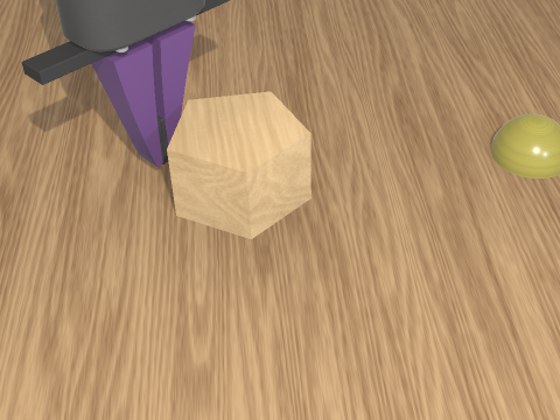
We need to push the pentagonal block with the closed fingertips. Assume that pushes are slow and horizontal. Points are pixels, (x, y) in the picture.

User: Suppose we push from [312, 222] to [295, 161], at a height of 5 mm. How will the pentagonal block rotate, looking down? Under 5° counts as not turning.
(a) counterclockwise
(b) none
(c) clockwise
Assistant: a
